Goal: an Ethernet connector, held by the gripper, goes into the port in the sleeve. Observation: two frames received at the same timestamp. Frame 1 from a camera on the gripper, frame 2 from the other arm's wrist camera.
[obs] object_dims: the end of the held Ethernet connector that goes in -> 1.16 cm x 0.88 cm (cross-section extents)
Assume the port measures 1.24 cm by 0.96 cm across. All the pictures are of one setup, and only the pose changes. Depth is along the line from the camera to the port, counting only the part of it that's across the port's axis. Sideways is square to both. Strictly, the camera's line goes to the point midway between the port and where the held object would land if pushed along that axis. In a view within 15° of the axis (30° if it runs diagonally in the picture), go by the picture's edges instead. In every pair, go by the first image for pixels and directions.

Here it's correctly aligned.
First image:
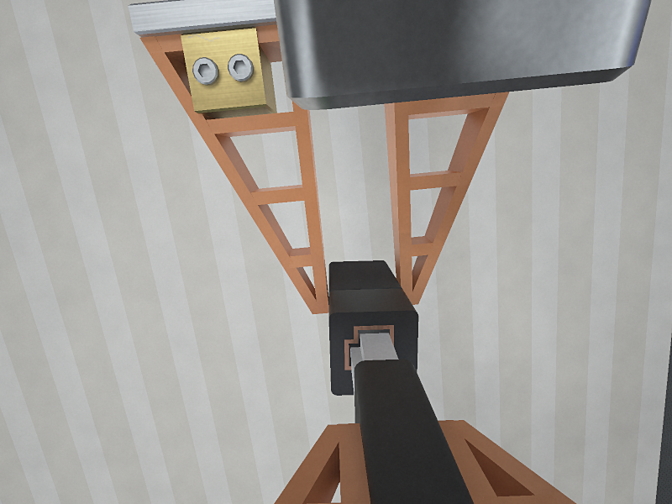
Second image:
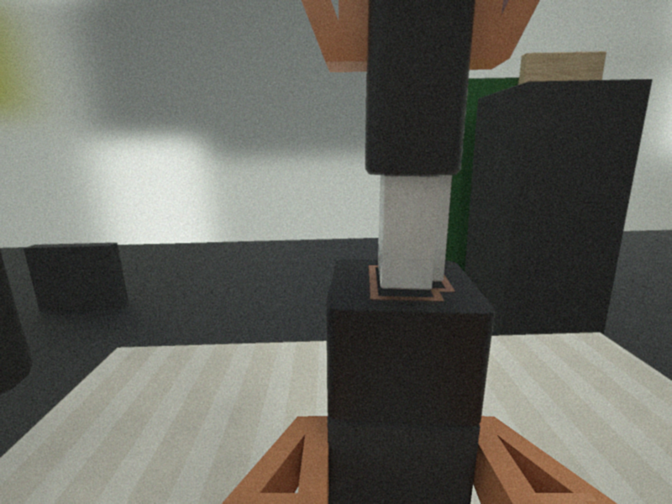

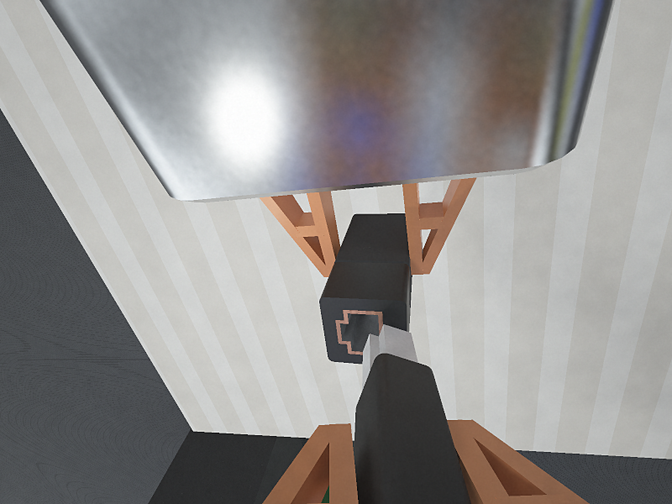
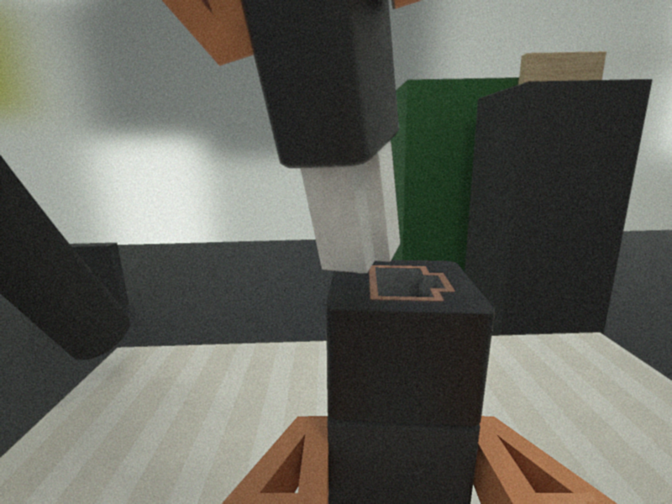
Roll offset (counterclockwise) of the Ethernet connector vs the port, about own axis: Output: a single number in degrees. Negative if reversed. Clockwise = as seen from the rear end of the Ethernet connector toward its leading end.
-20.8
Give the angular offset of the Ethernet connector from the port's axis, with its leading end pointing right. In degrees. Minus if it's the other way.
-6.0
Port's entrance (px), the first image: (364, 333)
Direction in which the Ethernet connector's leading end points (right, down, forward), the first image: [0.08, -0.28, 0.96]

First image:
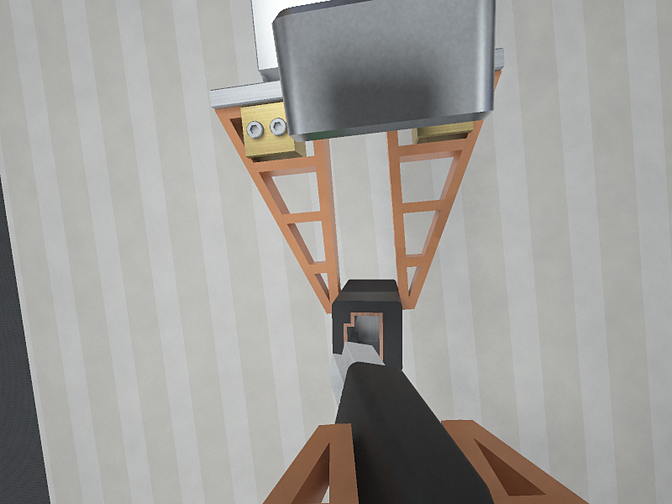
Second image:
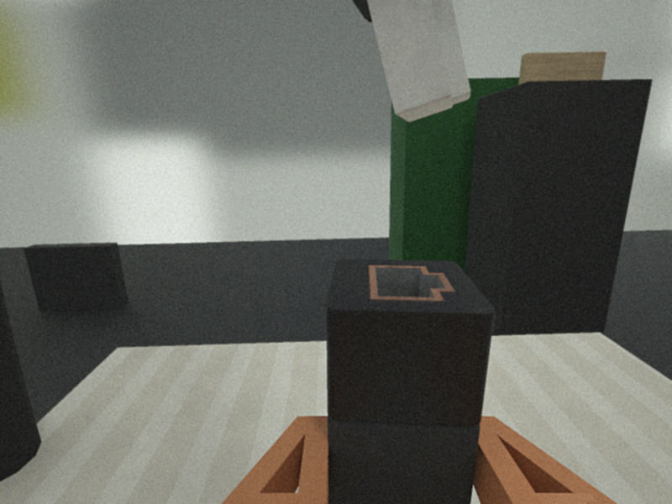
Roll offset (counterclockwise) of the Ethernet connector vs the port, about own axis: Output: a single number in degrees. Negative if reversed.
-13.7
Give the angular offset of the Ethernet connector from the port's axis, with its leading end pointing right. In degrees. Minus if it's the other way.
-16.7
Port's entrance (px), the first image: (366, 336)
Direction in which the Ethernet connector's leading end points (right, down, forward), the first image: [-0.16, -0.13, 0.98]

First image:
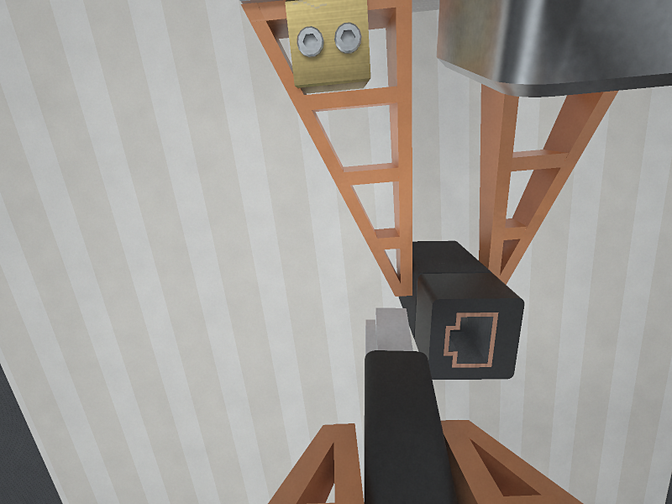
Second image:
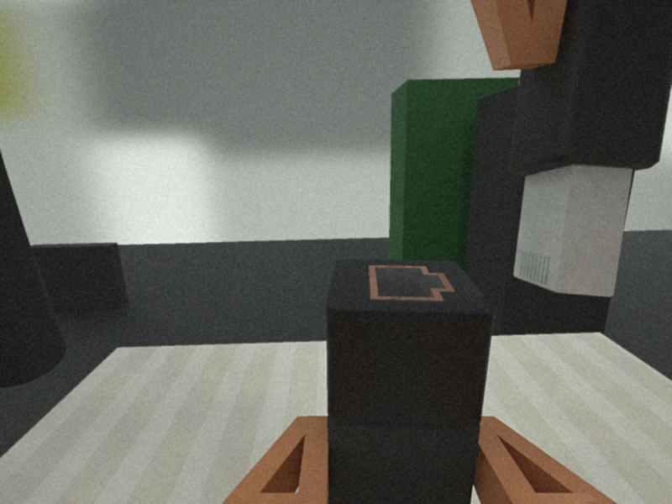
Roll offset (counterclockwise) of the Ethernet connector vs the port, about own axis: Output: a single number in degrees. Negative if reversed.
0.4
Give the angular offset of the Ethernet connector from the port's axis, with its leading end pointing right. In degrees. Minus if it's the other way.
7.8
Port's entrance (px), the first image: (474, 340)
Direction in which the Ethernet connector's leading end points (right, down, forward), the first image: [0.07, -0.47, 0.88]
